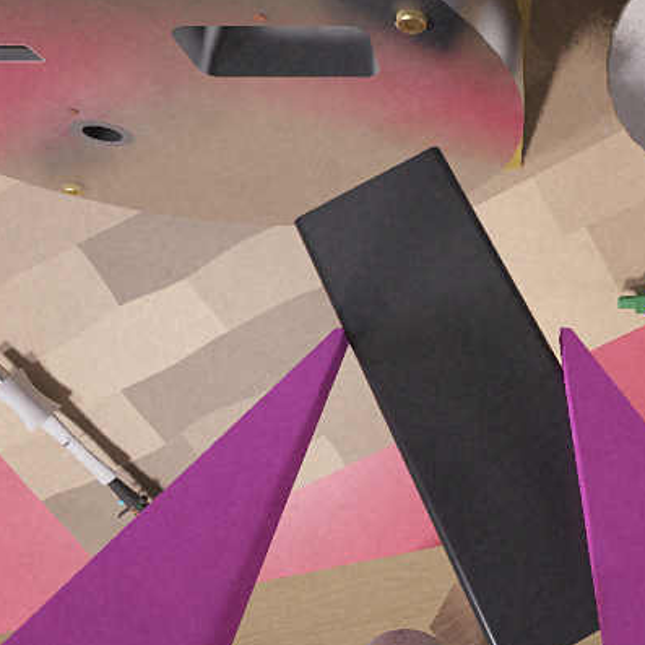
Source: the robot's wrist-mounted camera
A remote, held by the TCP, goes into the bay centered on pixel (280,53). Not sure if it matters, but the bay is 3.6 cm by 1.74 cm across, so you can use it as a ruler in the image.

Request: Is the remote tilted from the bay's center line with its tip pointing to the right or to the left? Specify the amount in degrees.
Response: left, 26°

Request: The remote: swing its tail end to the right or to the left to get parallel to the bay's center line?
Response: left

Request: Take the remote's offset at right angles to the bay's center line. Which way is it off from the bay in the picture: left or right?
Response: Right

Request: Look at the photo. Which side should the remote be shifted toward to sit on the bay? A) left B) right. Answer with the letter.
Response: A

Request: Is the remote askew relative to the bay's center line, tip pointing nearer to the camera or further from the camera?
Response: further

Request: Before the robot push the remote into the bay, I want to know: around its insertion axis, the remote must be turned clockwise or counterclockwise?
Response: Clockwise

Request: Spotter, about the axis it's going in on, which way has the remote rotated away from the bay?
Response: Counterclockwise

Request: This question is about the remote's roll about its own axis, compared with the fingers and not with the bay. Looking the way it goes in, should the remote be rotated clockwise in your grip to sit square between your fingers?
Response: Yes

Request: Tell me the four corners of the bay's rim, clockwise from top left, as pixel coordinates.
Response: (164, 26), (366, 26), (382, 77), (204, 77)

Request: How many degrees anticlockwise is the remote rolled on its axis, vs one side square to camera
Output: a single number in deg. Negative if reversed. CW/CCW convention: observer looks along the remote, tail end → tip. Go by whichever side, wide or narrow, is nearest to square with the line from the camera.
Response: 4

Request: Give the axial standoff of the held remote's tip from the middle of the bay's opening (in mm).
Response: 20.8 mm

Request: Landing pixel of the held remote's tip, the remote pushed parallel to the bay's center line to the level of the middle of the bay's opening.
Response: (379, 106)

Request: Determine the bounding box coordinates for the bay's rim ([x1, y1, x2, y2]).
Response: [164, 26, 382, 77]

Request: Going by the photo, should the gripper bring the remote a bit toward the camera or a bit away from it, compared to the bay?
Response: A bit toward the camera, 16.1 mm.
